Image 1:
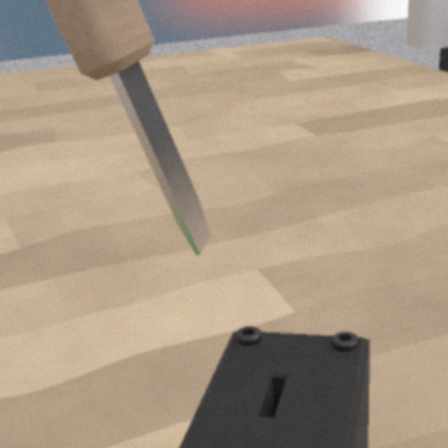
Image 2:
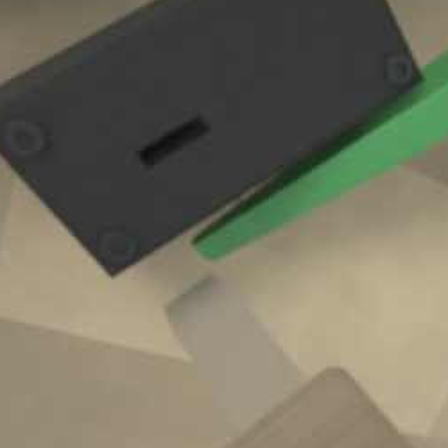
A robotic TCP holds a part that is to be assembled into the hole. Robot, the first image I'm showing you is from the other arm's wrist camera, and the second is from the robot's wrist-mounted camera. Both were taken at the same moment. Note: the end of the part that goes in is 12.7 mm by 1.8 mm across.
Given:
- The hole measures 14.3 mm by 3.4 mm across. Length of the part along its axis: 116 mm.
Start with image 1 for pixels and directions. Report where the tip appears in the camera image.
(203, 245)
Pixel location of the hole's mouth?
(272, 394)
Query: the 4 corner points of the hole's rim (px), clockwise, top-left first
(271, 374), (286, 375), (274, 416), (257, 414)
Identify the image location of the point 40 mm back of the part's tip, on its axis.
(120, 57)
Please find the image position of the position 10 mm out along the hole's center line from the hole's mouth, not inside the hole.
(270, 355)
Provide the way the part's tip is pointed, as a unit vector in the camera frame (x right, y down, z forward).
[0.33, 0.83, 0.45]
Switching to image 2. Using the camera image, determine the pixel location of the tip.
(188, 291)
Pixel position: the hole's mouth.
(174, 142)
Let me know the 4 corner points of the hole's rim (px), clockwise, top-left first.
(137, 153), (200, 115), (211, 131), (149, 169)
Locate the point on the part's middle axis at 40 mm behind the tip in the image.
(288, 421)
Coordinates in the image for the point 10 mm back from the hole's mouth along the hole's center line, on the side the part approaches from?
(184, 149)
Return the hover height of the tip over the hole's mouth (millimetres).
27 mm
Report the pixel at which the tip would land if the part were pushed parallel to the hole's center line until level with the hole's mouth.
(163, 255)
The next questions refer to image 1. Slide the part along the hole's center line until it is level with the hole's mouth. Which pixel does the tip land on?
(216, 349)
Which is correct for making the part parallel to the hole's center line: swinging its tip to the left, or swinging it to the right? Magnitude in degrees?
left, 17°
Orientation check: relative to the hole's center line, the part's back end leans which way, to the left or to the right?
left
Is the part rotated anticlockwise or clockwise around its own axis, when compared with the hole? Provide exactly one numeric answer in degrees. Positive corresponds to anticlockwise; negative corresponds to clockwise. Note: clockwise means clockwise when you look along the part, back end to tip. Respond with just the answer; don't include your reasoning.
+4
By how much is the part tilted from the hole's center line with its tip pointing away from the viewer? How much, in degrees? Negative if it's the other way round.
-5
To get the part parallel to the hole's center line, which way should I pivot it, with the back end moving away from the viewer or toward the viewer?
toward
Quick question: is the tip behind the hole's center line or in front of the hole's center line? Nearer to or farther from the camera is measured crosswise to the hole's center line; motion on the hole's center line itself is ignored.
behind
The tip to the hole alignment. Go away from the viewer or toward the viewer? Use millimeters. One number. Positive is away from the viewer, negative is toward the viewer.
-20
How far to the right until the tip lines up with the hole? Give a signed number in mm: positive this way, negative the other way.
+12
